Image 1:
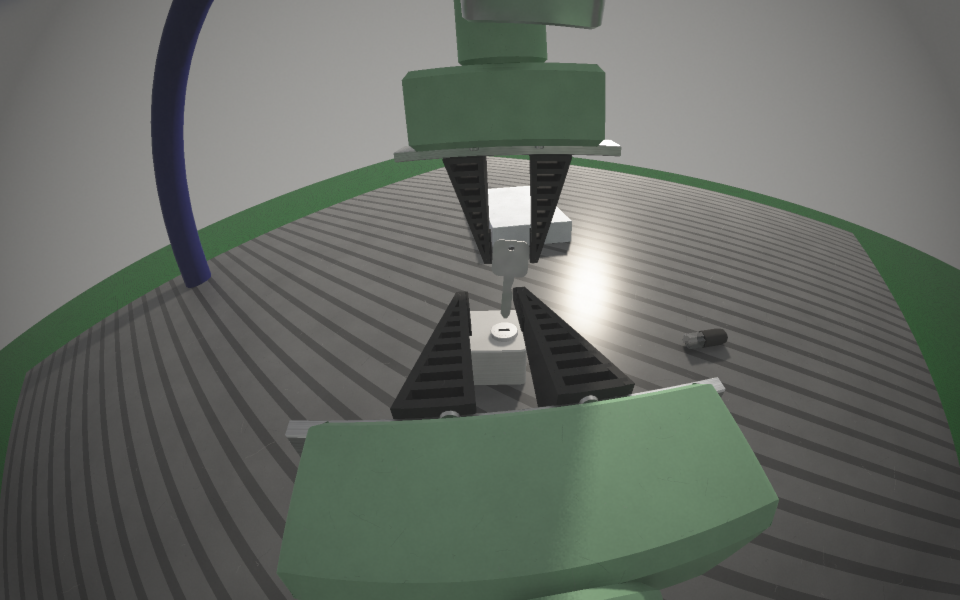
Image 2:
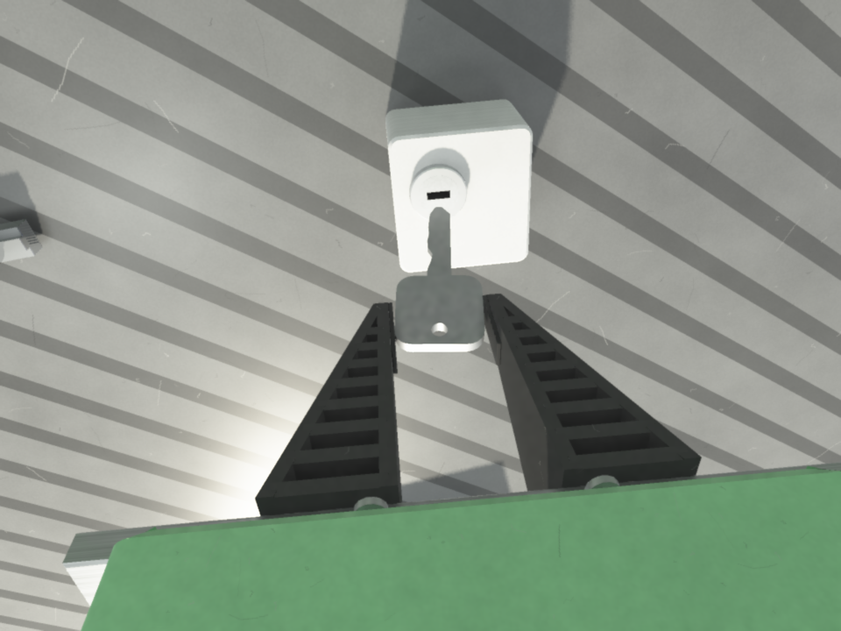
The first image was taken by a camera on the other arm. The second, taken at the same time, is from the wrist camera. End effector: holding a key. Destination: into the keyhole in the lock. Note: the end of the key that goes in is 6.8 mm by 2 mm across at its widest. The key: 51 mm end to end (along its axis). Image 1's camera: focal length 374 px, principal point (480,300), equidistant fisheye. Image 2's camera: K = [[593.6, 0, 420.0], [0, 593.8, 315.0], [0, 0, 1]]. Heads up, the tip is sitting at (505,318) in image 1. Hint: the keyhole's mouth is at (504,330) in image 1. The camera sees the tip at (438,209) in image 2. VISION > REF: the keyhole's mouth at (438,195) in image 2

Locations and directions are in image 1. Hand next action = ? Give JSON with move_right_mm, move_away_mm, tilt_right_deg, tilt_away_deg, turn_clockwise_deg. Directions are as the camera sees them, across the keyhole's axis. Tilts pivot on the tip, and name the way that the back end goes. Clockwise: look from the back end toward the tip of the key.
{"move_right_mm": -1.0, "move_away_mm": -0.5, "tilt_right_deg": -7, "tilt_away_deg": -17, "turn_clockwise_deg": -2}
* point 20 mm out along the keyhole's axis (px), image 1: (503,304)
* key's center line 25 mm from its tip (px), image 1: (508,280)
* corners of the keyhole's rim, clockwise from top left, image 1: (498,328), (509,328), (509,331), (498,331)
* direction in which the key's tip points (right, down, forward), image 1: [-0.07, 0.96, 0.26]
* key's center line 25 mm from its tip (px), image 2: (439,271)
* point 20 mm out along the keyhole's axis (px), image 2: (445,222)
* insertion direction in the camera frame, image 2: [-0.08, -0.56, 0.82]
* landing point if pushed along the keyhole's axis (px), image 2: (435,197)
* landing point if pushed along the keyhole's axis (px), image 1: (505,329)
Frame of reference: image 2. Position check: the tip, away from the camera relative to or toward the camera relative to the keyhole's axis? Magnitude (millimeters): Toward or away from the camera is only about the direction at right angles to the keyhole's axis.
0.4 mm away
